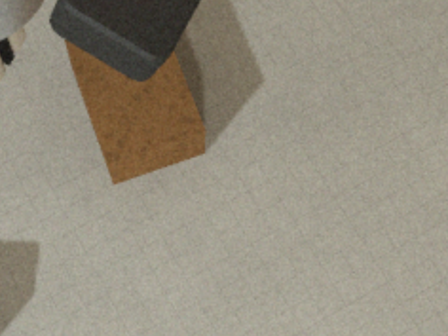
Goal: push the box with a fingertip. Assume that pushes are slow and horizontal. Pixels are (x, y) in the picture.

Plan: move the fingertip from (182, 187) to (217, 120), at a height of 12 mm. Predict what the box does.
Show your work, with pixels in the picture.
In the picture, it goes mostly up.
The center of mass is at (135, 98).
The push's line passes right of the center of mass.
Pushing up, right of the center of mass, turns it counterclockwise.
Answer: It slides, and turns counterclockwise by about 30° (seen from above).
